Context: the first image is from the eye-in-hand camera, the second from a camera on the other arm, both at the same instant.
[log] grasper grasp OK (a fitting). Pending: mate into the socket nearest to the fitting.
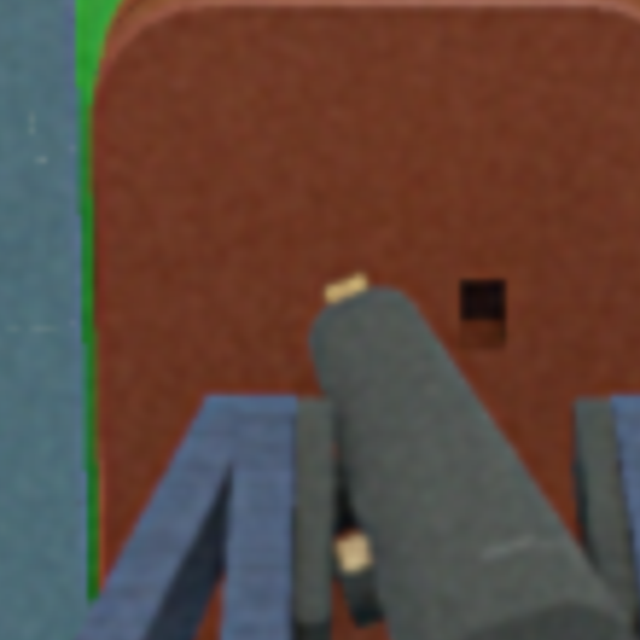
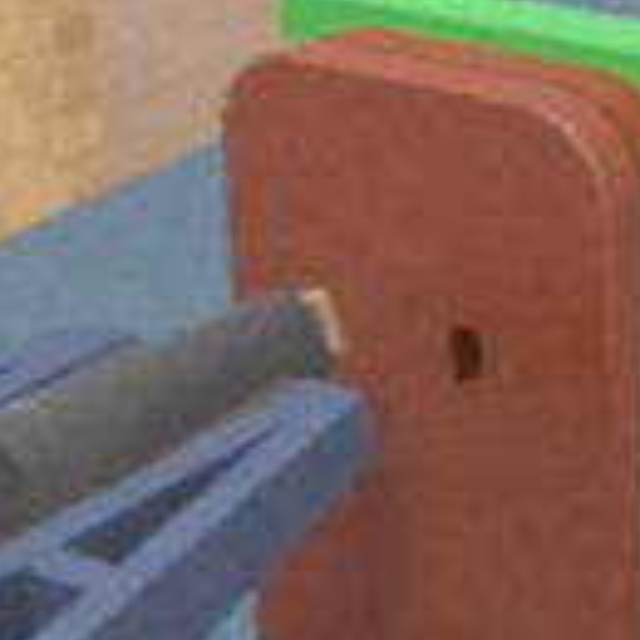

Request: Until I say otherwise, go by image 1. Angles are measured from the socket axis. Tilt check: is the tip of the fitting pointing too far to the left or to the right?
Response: left
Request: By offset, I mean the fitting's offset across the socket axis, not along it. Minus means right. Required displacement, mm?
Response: -7.7 mm
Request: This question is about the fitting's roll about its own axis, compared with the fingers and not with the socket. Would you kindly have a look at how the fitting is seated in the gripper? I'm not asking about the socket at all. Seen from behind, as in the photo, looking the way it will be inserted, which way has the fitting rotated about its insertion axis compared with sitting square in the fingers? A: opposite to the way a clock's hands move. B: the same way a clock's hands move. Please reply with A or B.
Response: A
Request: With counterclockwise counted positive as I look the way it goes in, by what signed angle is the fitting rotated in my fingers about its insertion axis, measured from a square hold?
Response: 17°
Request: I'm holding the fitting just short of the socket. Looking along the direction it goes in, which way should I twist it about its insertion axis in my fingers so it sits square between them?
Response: Clockwise
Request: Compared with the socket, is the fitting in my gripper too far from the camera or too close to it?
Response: It's too close to the camera.
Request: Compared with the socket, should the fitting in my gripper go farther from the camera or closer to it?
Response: It should go farther from the camera.
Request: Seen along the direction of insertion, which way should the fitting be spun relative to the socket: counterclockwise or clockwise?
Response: It should be spun clockwise.
